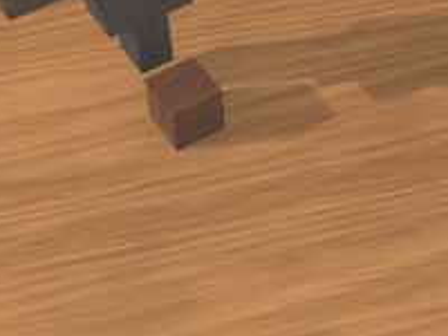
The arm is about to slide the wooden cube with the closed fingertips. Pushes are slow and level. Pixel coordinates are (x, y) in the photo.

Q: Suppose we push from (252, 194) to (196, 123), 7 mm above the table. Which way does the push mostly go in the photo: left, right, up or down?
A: up

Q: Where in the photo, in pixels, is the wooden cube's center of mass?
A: (185, 103)

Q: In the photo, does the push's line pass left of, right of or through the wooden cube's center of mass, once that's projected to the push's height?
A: Through it

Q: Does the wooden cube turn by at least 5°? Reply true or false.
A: false
